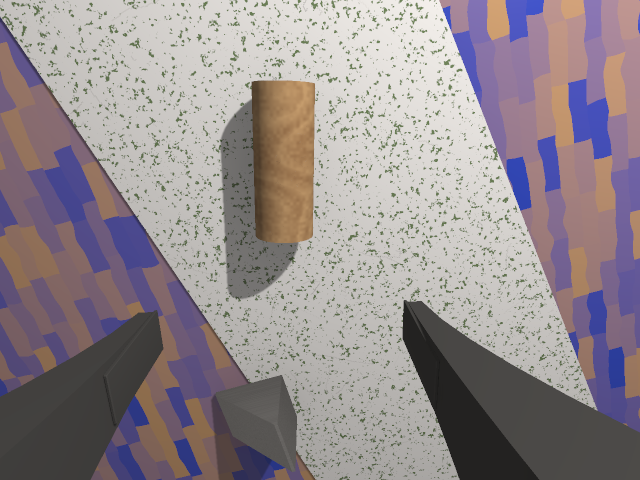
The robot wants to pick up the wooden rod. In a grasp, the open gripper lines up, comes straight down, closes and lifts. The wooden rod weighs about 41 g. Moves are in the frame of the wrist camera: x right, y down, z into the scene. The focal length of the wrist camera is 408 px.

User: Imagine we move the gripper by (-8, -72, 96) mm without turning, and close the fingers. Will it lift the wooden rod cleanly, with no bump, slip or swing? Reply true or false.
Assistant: true
